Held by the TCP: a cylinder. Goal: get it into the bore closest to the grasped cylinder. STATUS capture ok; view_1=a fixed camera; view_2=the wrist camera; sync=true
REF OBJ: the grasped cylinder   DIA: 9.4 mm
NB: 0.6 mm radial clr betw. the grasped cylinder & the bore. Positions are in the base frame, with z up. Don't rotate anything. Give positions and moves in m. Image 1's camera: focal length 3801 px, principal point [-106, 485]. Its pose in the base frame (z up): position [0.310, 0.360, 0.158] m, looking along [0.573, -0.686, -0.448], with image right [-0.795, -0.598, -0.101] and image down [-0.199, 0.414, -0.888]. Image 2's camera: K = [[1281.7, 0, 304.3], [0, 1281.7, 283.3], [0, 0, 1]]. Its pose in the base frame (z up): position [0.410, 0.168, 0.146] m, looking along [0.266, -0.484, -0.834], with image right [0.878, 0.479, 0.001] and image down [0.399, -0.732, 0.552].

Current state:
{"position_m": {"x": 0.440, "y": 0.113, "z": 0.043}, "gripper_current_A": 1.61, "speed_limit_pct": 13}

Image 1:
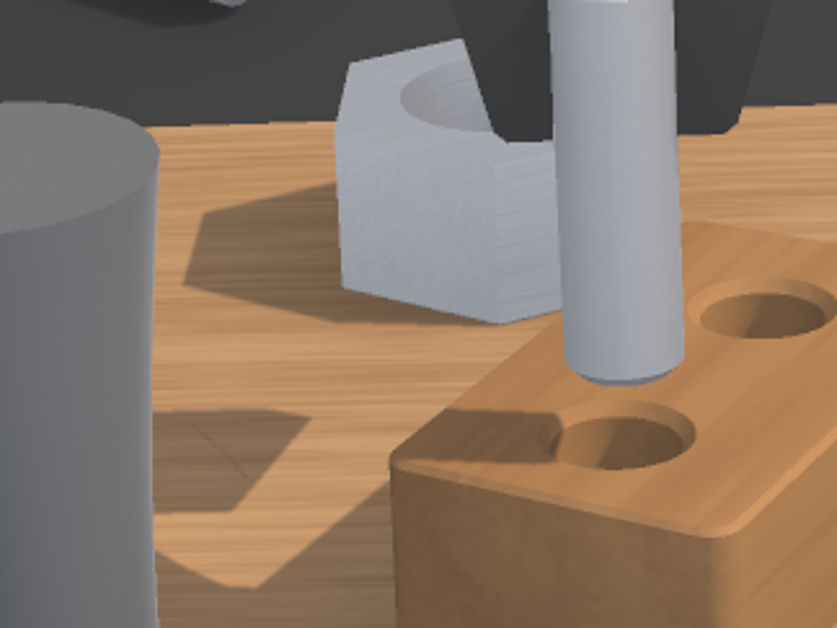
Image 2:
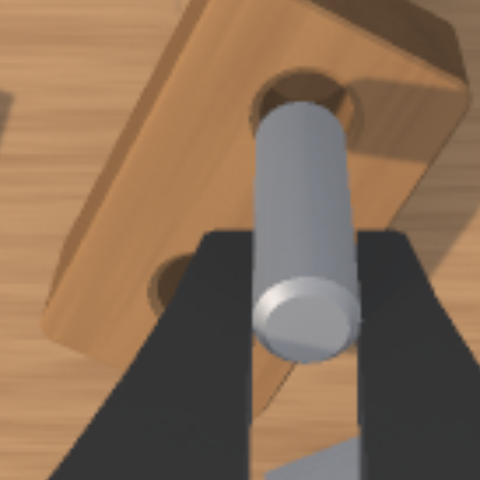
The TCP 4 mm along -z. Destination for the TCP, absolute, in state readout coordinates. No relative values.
{"x": 0.440, "y": 0.113, "z": 0.039}
